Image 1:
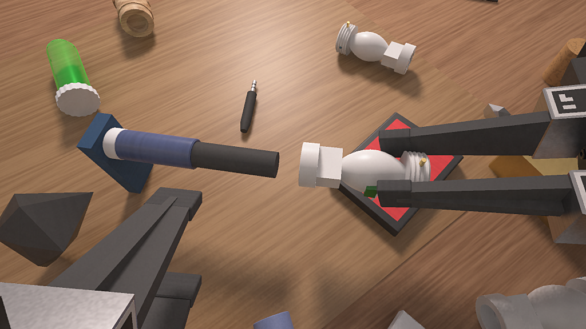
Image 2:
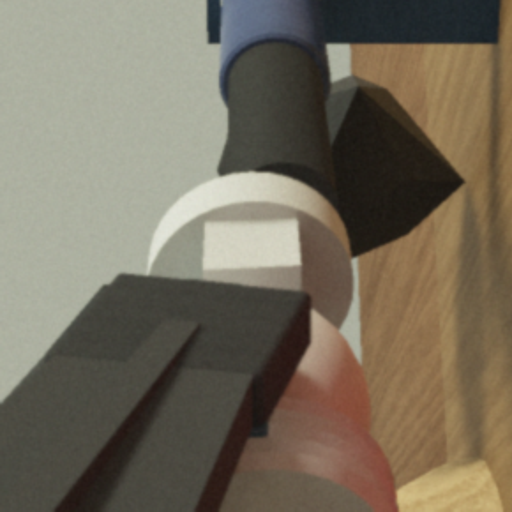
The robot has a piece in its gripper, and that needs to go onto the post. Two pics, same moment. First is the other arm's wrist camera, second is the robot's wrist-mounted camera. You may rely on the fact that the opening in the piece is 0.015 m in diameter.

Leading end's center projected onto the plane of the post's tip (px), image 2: [251, 209]
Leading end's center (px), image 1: [301, 164]
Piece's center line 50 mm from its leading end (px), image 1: [399, 174]
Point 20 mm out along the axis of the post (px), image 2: [286, 286]
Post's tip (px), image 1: [276, 165]
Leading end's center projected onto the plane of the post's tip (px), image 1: [276, 160]
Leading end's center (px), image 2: [251, 258]
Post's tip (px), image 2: [282, 211]
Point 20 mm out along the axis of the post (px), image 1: [314, 170]
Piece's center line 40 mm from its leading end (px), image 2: [254, 443]
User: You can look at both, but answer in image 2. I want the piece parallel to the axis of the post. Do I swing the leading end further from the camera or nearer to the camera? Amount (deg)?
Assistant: Nearer, 2°
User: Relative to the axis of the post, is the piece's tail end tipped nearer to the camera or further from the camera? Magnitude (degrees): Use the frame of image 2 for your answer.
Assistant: Nearer, 2°
